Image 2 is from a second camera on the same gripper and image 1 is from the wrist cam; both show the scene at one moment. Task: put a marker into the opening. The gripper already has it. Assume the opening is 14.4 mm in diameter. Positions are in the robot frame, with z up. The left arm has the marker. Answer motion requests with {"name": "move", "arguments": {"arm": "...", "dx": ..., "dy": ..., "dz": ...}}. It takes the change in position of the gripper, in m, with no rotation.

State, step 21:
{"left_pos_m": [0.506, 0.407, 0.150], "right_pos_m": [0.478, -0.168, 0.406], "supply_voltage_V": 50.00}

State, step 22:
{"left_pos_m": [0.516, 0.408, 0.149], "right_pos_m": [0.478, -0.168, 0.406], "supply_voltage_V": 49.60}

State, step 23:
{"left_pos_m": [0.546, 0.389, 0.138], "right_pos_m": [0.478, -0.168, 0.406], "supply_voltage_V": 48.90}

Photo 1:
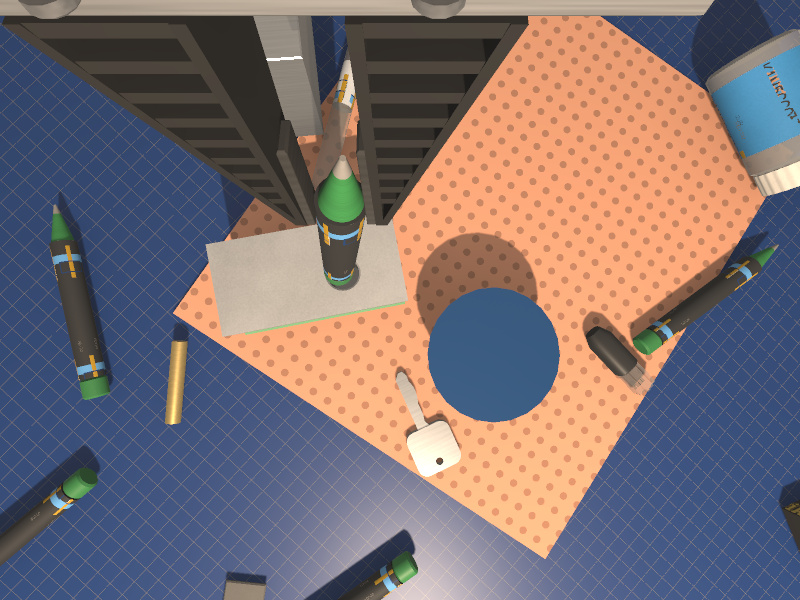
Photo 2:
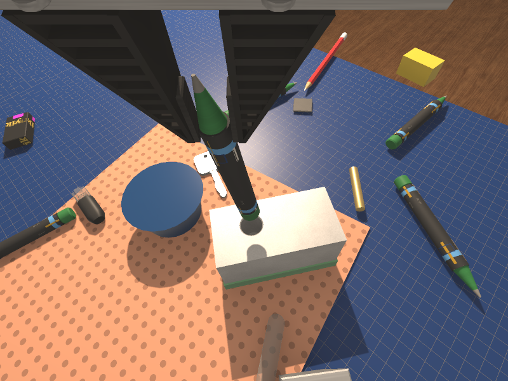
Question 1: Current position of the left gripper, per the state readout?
[0.546, 0.389, 0.138]
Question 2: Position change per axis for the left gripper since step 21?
[0.040, -0.018, -0.012]
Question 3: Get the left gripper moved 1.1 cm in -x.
{"name": "move", "arguments": {"arm": "left", "dx": -0.011, "dy": 0.000, "dz": 0.000}}
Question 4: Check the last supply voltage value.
48.90 V
